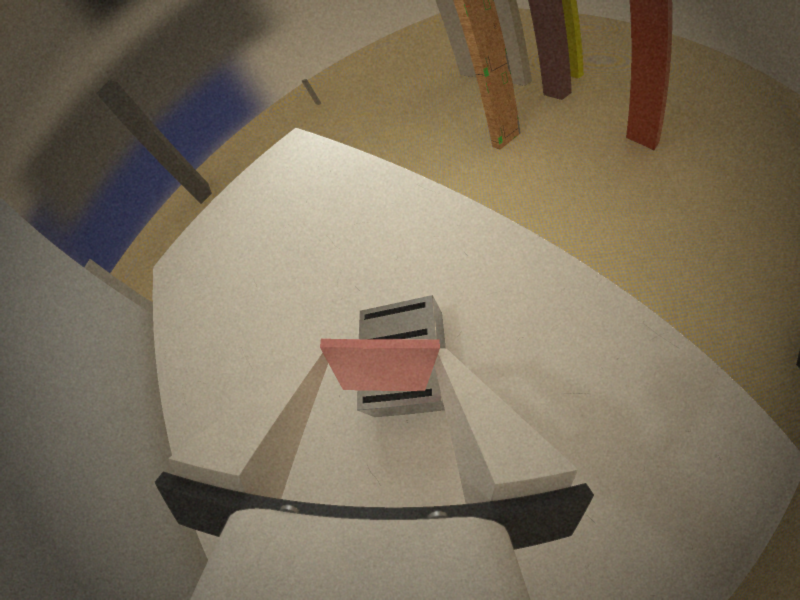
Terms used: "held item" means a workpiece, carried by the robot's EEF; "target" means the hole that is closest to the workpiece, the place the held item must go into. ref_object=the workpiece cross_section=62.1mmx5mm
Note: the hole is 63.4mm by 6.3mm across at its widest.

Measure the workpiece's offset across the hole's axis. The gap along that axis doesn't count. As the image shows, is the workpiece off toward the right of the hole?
Yes
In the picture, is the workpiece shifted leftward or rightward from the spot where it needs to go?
It's shifted rightward.
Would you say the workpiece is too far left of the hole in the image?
No
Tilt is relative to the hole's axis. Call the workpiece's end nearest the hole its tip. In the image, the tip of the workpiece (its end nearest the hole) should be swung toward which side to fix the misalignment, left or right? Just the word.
right
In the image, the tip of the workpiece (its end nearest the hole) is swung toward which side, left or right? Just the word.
left
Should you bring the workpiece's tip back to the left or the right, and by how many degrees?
The right, 21°
